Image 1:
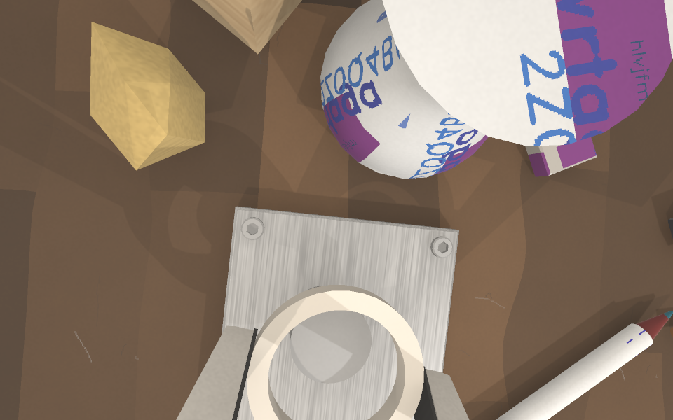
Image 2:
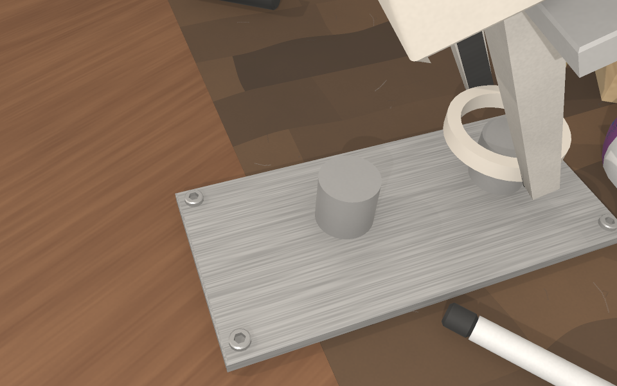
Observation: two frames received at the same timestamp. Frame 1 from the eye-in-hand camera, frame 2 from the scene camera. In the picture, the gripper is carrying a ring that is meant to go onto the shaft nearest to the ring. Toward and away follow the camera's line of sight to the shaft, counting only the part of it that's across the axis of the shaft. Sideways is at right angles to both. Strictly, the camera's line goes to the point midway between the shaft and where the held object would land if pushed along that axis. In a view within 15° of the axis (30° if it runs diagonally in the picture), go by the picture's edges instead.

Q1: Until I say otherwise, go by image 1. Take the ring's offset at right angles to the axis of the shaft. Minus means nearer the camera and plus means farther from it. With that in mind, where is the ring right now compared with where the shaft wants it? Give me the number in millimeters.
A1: +5 mm
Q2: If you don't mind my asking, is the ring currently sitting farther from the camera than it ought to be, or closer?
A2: farther
